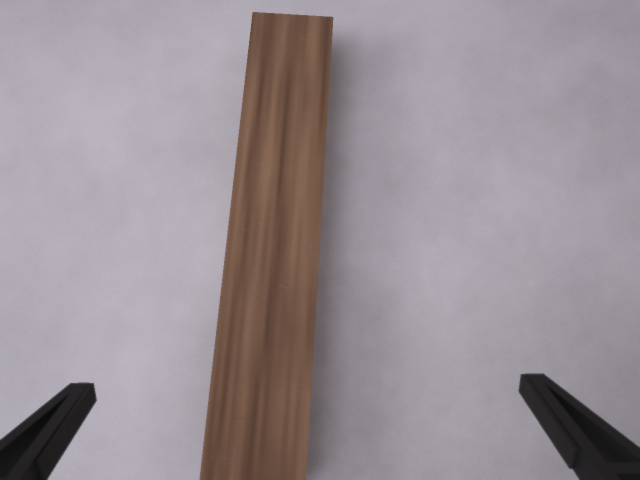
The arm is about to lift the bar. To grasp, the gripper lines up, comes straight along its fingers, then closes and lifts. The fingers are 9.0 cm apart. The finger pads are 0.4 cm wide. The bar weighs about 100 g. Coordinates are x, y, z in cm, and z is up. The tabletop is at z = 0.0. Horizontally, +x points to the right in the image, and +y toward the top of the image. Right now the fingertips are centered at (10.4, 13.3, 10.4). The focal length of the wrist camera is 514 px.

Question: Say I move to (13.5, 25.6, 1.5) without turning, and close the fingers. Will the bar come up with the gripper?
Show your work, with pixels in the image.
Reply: Open fingertips: (280, 104) and (481, 103)
Their height above the table: 1.5 cm
Way in: a finger hits the bar at (271, 111).
Answer: No.

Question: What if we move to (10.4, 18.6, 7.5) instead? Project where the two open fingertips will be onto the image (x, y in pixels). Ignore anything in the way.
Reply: (157, 204) and (461, 200)

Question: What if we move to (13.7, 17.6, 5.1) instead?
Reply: (275, 259) and (543, 255)
